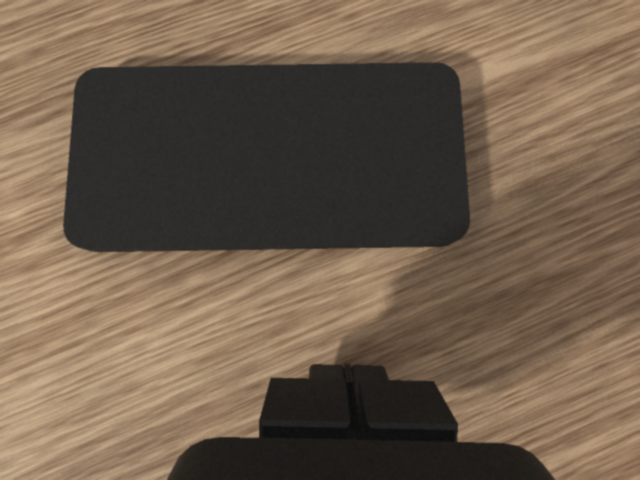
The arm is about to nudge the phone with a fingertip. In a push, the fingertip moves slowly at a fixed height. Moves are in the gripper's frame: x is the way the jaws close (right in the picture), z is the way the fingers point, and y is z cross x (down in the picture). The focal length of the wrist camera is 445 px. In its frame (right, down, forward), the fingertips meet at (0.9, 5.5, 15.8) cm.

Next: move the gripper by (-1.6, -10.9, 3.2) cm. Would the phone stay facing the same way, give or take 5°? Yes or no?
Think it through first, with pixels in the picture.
The push goes from (346, 393) to (310, 95).
In the picture, it goes mostly up.
The center of mass is at (268, 156).
The push's line passes right of the center of mass.
Pushing up, right of the center of mass, turns it counterclockwise.
Answer: No
